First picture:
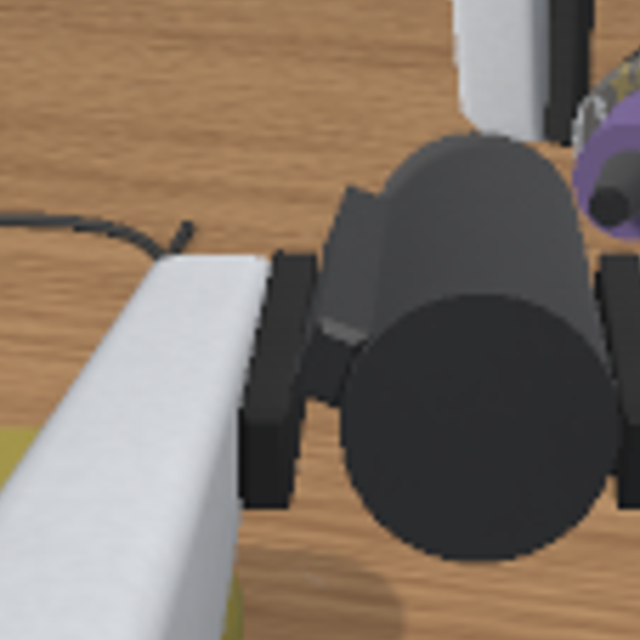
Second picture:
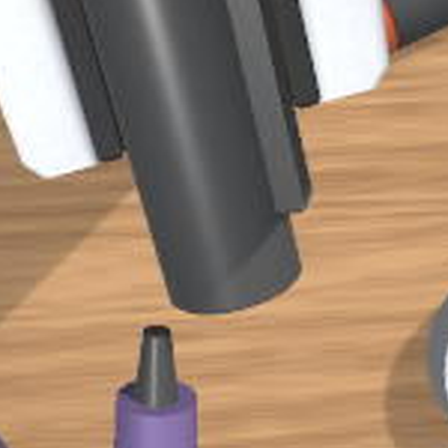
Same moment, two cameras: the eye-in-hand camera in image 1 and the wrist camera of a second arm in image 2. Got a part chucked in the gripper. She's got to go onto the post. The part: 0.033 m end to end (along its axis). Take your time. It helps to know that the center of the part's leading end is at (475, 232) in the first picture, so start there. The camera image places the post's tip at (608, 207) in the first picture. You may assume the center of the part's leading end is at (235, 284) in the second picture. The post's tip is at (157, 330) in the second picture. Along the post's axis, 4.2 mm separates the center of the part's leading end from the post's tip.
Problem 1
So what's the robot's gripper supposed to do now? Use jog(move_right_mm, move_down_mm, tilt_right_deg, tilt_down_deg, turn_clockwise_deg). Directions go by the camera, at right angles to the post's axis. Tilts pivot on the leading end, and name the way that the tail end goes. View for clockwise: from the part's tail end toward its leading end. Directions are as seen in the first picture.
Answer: jog(7.3, -0.9, -16, -1, 0)
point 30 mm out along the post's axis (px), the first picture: (480, 355)
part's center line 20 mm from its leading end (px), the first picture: (478, 337)
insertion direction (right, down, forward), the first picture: [0.24, -0.09, 0.97]
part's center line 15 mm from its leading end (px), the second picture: (195, 130)
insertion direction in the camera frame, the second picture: [-0.02, 0.91, 0.42]
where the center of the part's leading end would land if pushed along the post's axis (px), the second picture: (234, 325)
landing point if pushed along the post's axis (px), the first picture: (493, 215)

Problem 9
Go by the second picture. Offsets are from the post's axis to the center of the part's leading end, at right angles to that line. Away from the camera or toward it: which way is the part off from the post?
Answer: away

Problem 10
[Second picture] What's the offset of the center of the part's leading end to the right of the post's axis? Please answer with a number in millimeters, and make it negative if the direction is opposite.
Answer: 7

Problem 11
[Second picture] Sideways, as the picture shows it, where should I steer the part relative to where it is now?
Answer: Further left
